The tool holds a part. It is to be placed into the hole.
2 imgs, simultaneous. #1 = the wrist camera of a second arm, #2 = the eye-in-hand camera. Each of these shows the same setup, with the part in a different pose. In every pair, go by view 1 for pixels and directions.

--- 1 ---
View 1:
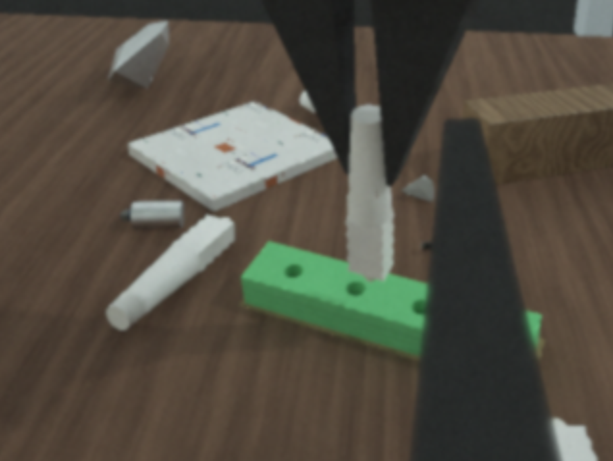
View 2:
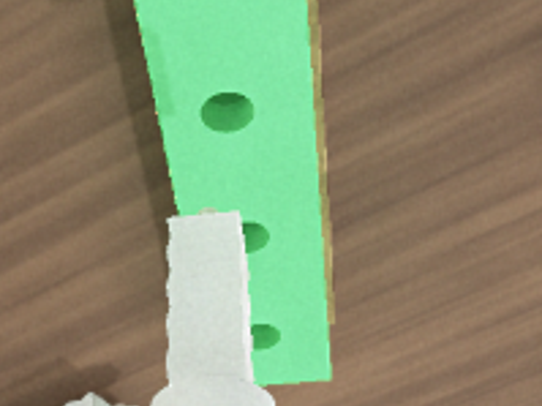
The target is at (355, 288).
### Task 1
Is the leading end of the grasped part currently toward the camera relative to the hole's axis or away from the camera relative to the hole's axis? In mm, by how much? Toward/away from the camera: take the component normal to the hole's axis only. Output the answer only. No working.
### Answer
toward, 7 mm
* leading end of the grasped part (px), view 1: (370, 279)
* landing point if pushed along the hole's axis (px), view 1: (371, 301)
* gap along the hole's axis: 11 mm

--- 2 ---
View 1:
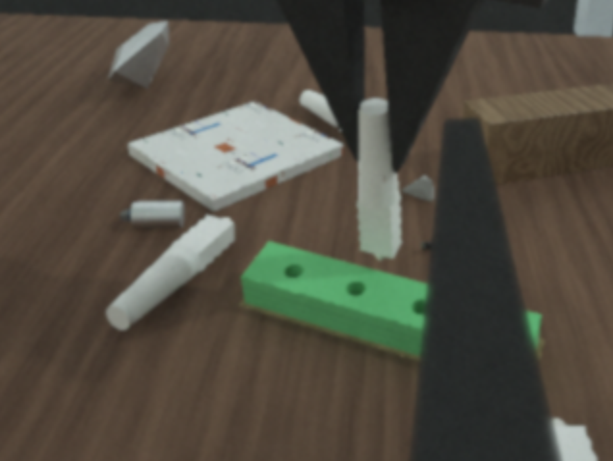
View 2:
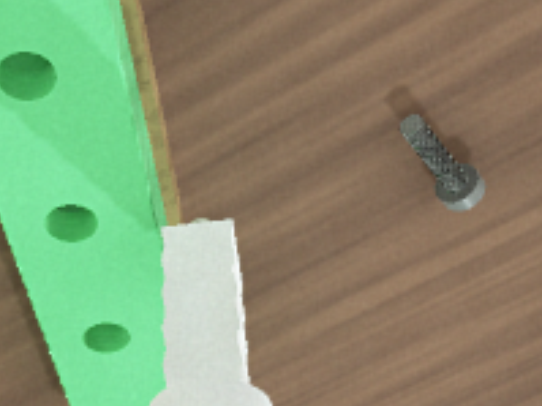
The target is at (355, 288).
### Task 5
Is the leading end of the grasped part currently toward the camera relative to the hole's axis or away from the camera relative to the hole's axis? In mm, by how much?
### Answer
away, 15 mm
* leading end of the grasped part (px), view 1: (381, 257)
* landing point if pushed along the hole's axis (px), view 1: (381, 259)
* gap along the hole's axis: 1 mm

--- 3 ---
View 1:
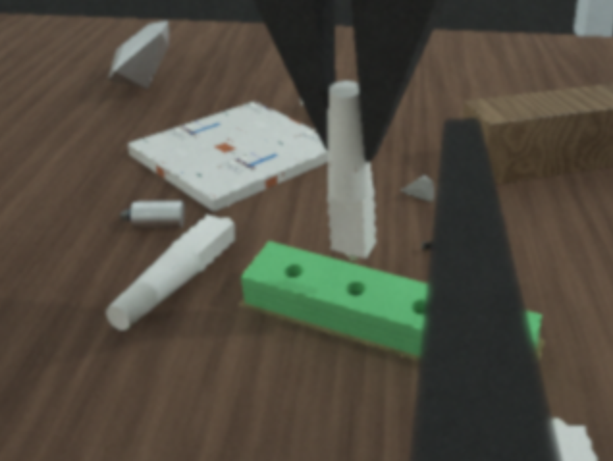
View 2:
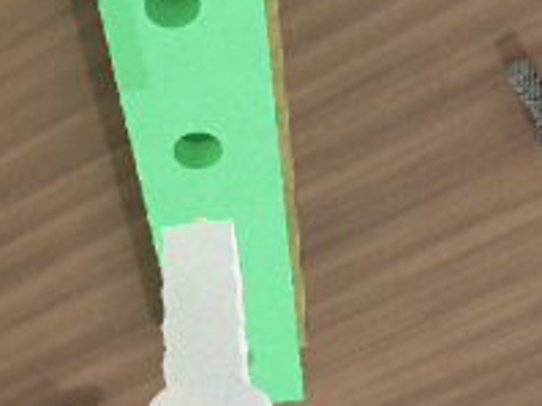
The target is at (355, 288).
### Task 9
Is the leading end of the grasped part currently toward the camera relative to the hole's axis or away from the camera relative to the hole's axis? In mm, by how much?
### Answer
0 mm
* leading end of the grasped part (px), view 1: (354, 257)
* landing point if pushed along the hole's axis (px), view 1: (355, 288)
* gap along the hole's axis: 16 mm
